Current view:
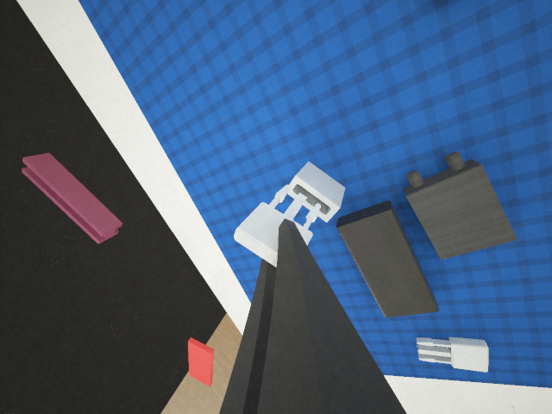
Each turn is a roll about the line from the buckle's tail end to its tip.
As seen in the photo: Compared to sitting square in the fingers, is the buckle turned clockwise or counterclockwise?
Counterclockwise
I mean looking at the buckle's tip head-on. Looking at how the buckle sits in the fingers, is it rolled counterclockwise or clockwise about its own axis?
Clockwise
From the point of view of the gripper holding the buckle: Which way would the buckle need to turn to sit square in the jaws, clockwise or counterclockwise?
Clockwise
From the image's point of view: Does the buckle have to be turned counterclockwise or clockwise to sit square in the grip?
Clockwise
